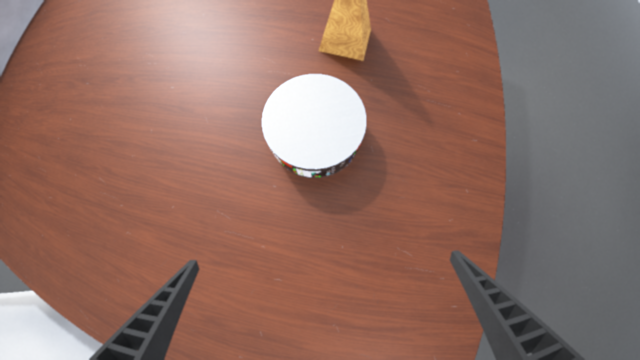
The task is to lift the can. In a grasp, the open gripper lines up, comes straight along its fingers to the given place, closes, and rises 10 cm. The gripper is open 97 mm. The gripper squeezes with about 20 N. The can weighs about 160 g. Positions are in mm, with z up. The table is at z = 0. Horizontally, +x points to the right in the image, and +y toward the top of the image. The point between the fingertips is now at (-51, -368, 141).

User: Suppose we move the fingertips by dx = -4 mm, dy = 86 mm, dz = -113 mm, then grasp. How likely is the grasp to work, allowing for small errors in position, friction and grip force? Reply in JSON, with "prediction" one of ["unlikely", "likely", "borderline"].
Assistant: {"prediction": "borderline"}

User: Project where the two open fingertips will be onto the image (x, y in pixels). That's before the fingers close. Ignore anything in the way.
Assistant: (260, 144) and (377, 140)

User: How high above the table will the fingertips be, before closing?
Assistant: 28 mm

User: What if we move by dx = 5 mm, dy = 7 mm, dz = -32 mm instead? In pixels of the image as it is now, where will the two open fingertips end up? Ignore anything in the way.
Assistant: (235, 245) and (432, 237)

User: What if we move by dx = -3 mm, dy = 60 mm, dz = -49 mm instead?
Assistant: (234, 152) and (401, 146)
